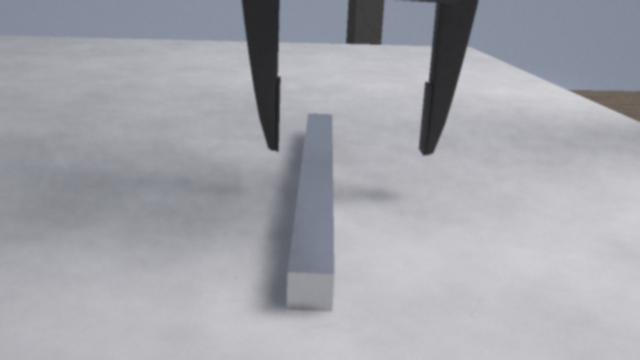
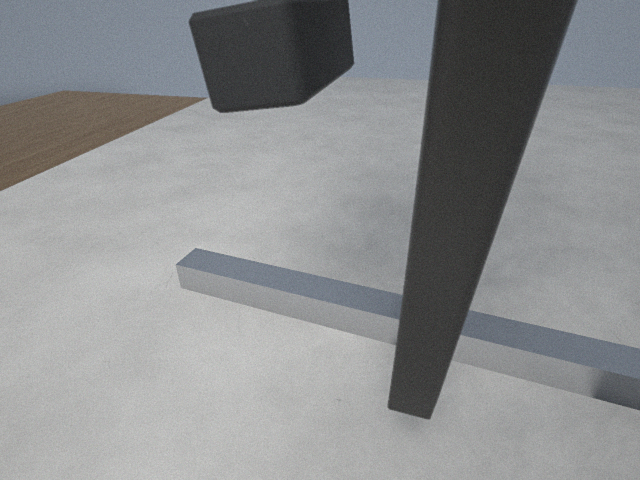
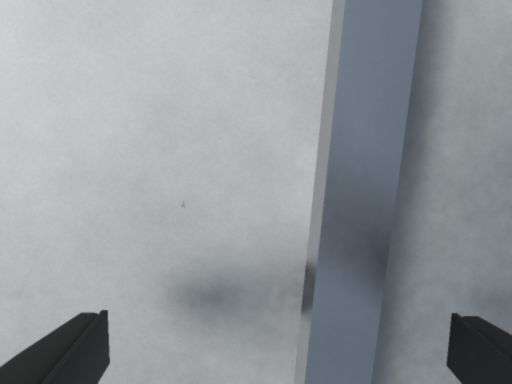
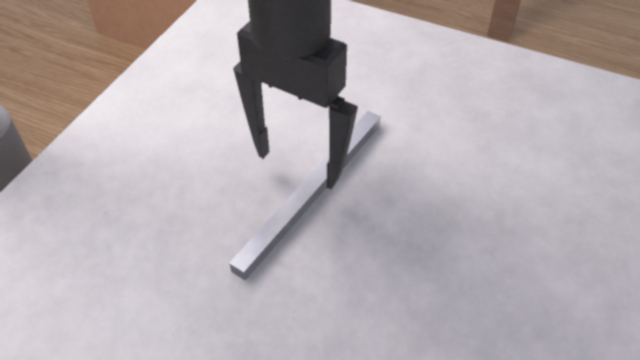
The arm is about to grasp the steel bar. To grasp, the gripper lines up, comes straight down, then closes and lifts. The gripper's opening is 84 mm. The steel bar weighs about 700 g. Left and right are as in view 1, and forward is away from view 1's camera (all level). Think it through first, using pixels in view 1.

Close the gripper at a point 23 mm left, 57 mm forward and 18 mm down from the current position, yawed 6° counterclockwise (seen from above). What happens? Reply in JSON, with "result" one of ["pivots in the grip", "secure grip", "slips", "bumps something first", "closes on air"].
Open fingertips: (249, 150) and (371, 150)
Their height above the table: 11 mm
Way in: clear.
The fingers overlap it by 7 mm from their tips.
Width at the pads: 21 mm
Once gripped, the pads press on it about 10° from head-on.
Weight: about 700 g
Center of mass: (316, 182), 59 mm horizontally from the middle of where it's gripped
That's more twist than the pads can resist.
Answer: {"result": "pivots in the grip"}
